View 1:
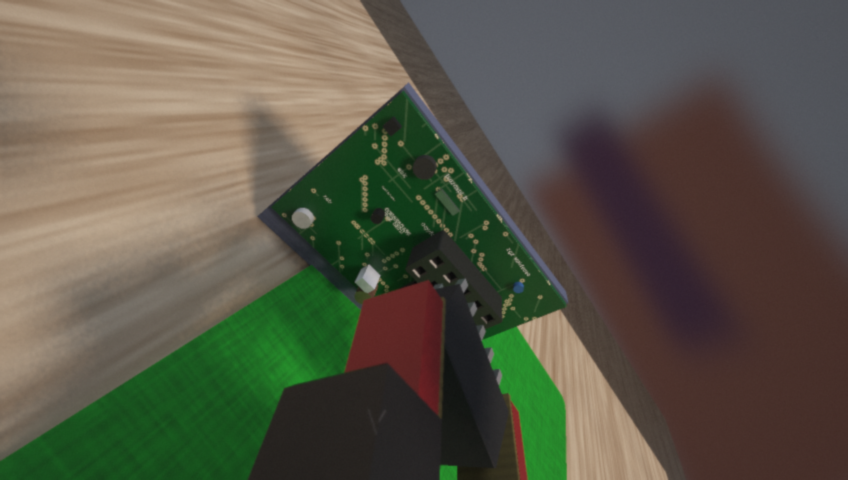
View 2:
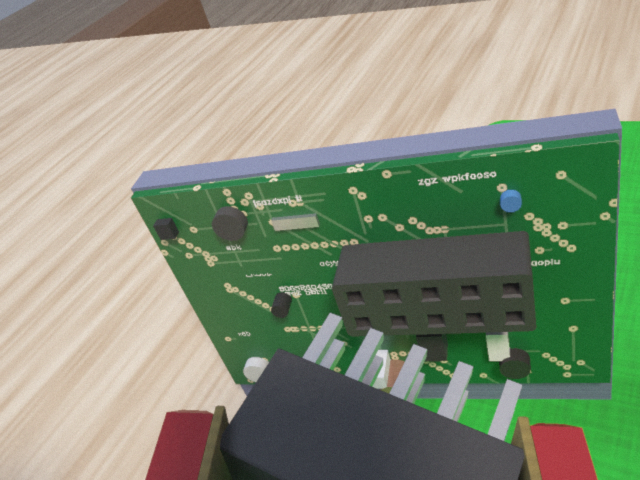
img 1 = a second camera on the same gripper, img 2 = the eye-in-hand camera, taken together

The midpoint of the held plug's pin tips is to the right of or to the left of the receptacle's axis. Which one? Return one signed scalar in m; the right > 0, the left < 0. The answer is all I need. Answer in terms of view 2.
-0.0016
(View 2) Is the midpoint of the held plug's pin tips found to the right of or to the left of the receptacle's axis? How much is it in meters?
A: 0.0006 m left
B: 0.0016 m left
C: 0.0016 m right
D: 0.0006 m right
B
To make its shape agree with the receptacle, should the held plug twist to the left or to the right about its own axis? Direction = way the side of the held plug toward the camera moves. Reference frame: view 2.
Left
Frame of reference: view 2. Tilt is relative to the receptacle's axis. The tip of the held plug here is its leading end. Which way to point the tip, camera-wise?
Away from the camera.
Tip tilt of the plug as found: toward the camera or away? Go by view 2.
As found, the tip is tilted 6° toward the camera.
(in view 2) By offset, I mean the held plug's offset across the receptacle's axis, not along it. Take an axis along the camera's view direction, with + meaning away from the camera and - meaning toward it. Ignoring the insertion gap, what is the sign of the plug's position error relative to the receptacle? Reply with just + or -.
-
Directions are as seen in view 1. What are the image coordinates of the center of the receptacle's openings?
(455, 295)
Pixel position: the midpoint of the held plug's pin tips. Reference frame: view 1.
(468, 330)
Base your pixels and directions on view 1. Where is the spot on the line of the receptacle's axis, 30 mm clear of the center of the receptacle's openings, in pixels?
(445, 362)
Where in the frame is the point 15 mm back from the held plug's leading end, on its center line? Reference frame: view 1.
(454, 359)
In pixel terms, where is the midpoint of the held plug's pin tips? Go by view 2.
(419, 363)
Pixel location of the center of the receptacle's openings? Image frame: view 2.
(432, 308)
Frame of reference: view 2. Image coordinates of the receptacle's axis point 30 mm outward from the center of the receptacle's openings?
(422, 435)
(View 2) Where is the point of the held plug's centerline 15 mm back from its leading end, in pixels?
(384, 436)
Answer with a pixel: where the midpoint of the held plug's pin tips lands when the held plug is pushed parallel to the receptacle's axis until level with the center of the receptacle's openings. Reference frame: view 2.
(426, 281)
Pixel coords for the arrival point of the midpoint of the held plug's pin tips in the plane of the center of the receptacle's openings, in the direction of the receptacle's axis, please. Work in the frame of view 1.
(472, 287)
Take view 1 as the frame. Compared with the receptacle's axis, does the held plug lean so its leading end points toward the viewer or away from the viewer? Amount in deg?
Away, 12°
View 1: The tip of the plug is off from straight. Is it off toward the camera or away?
away
